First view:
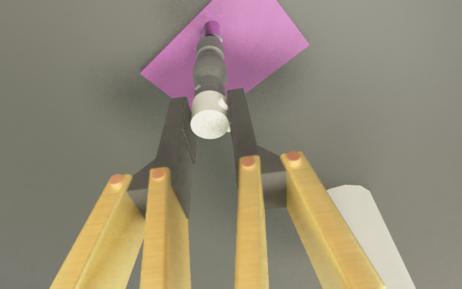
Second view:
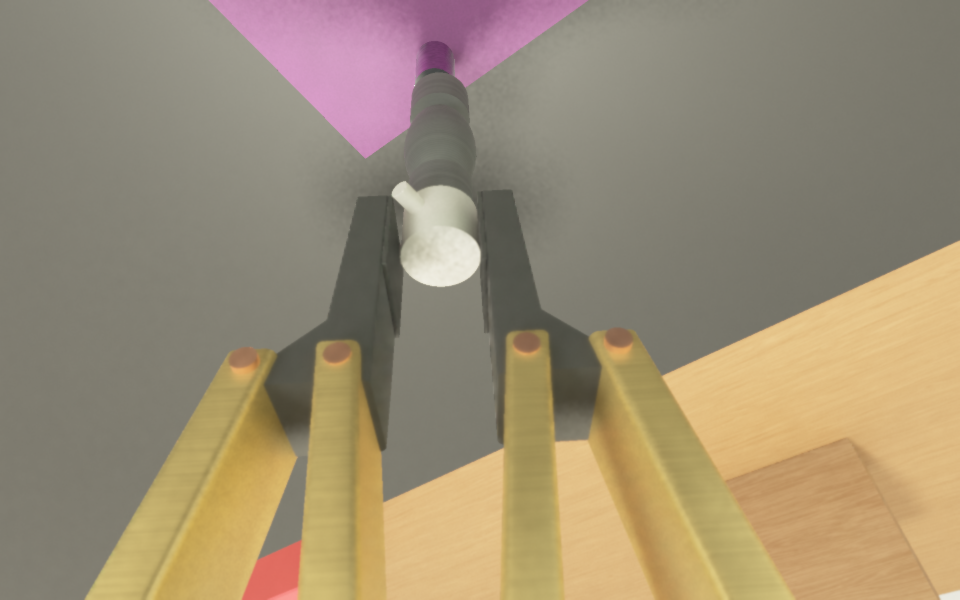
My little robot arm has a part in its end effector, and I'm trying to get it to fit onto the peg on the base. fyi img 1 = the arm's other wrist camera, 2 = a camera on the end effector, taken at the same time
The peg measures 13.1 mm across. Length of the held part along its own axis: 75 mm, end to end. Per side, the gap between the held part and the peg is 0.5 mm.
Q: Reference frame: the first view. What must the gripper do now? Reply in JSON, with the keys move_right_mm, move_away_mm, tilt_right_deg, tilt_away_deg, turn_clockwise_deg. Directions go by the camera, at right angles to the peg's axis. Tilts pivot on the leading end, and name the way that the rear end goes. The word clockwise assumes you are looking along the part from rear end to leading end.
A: {"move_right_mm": 1.5, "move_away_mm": -0.2, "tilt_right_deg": 0, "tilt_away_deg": 0, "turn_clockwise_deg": 0}
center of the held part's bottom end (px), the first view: (210, 48)
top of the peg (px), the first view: (212, 43)
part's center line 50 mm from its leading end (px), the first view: (210, 93)
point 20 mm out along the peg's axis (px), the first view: (212, 57)
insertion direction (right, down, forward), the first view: [-0.05, -0.70, 0.71]
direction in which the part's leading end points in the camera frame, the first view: [-0.05, -0.70, 0.71]
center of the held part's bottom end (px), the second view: (439, 99)
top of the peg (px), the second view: (435, 88)
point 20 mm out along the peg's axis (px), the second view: (434, 118)
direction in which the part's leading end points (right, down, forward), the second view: [-0.05, -0.70, 0.71]
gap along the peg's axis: 7.8 mm
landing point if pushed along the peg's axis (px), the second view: (439, 88)
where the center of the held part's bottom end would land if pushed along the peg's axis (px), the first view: (210, 43)

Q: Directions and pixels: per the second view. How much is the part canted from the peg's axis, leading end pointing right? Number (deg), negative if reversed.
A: 0
